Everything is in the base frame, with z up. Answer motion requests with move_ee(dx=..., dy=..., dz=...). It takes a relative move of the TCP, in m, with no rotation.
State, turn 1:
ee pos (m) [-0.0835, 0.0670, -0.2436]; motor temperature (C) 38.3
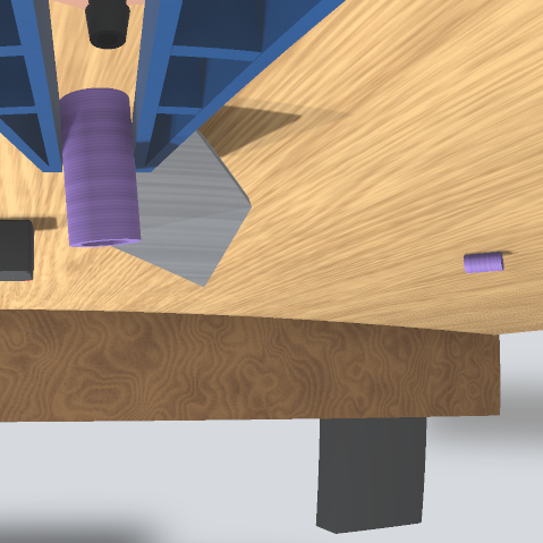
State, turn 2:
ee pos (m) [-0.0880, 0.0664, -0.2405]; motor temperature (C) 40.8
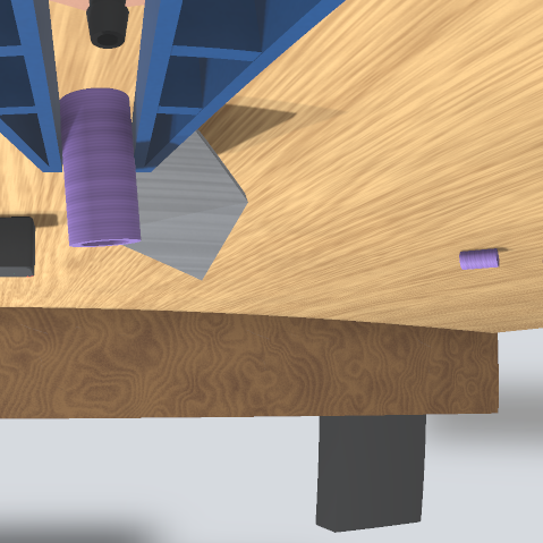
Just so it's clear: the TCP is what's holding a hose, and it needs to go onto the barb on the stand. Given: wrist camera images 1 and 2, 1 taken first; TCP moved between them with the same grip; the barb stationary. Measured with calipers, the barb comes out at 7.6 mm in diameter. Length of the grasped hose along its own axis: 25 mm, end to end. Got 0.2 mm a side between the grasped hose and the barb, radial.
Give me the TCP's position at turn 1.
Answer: [-0.0835, 0.0670, -0.2436]
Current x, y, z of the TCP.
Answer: [-0.0880, 0.0664, -0.2405]
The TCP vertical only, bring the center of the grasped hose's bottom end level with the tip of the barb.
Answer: move_ee(dx=0.0000, dy=0.0000, dz=-0.0116)
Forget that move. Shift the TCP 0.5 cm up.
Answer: move_ee(dx=0.0000, dy=0.0000, dz=0.0050)
